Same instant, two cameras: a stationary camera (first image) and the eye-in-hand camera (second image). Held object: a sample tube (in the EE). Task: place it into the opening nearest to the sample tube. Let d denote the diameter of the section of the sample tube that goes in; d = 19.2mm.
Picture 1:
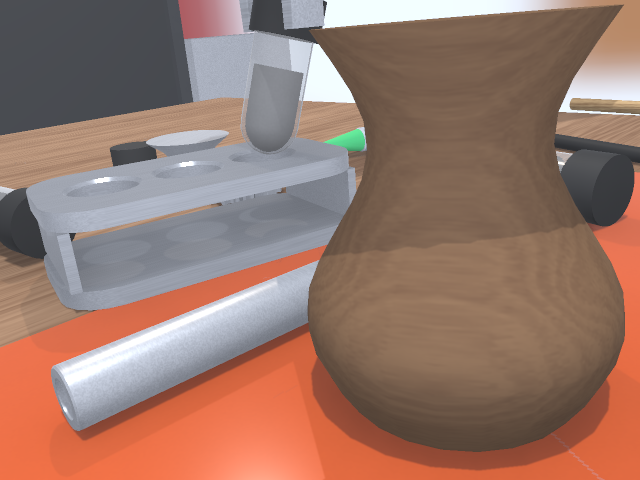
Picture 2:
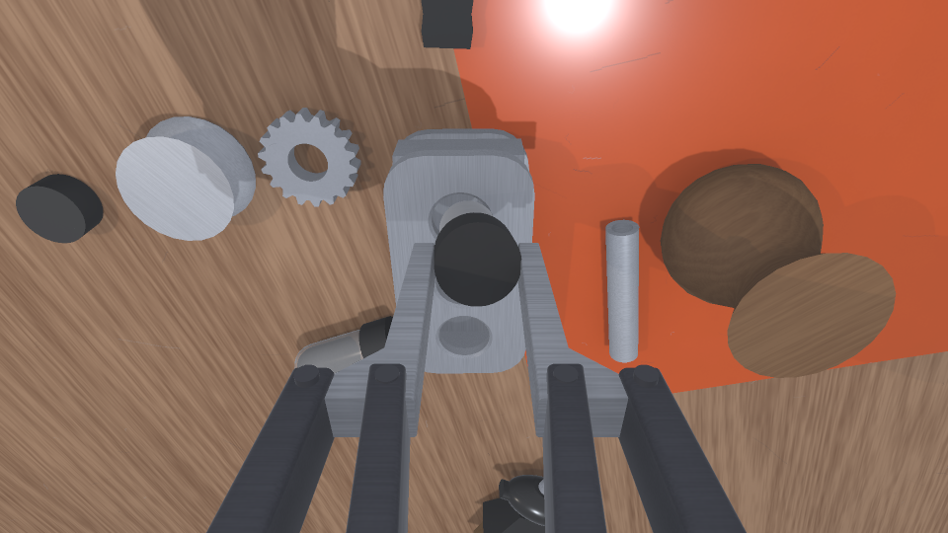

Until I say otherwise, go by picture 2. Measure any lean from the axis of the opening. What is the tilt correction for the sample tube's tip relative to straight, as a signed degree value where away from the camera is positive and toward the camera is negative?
-16°
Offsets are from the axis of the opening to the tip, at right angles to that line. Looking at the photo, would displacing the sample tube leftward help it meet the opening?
Yes
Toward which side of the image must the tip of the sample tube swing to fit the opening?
Right
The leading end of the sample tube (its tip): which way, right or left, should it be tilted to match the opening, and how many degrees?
Right, 4°
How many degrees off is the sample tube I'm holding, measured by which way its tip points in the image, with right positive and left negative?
-4°
